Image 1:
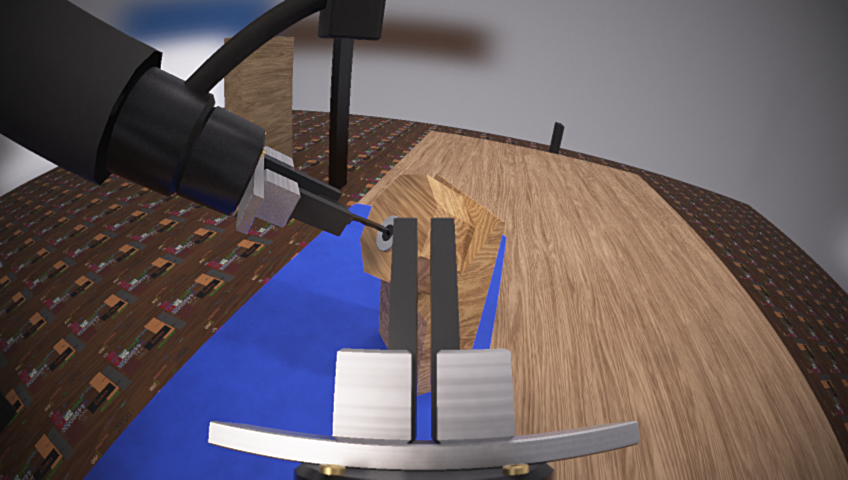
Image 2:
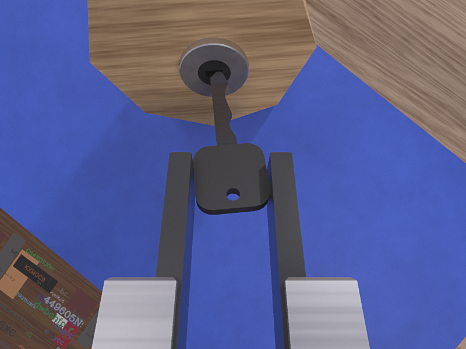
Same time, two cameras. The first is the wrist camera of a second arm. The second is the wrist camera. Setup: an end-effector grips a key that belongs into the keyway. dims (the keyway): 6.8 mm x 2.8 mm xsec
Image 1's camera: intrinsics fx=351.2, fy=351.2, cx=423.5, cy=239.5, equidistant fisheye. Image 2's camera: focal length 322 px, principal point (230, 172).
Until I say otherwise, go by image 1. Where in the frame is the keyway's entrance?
(387, 232)

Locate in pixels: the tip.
(387, 230)

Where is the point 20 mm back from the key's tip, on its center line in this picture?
(364, 221)

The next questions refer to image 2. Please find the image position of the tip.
(218, 74)

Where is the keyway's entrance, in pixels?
(214, 73)

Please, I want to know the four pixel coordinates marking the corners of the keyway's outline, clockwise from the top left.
(204, 71), (222, 69), (223, 75), (205, 76)

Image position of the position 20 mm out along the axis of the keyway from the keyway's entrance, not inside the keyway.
(214, 113)

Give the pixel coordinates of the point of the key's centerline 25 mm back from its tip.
(224, 127)

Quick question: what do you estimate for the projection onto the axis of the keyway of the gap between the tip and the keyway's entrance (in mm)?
2.5

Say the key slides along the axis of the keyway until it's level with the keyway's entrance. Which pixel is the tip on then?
(218, 69)

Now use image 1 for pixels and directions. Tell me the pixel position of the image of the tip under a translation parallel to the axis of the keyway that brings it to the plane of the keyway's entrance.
(389, 232)

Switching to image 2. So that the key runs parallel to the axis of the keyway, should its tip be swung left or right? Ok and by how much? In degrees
4° right

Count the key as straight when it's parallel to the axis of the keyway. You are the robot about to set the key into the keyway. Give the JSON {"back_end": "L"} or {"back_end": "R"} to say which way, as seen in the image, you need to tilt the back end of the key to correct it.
{"back_end": "L"}

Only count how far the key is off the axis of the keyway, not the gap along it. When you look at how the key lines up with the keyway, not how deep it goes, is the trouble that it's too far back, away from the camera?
No

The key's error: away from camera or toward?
Toward the camera.

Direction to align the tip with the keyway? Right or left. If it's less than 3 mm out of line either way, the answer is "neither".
neither

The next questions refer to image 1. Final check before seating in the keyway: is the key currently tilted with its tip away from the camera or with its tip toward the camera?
It is tilted with its tip 4° away from the camera.

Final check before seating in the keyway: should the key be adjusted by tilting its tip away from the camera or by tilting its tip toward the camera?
It should be adjusted by tilting its tip 4° toward the camera.
